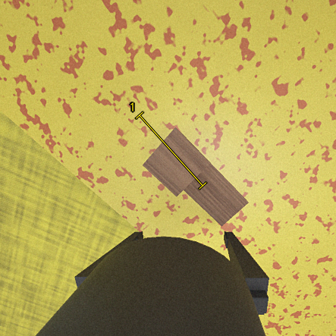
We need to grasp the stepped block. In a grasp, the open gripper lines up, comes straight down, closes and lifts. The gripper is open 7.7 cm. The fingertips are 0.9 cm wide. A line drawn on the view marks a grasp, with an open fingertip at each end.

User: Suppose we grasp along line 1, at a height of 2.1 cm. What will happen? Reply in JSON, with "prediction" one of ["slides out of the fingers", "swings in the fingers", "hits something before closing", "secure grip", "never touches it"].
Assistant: {"prediction": "secure grip"}
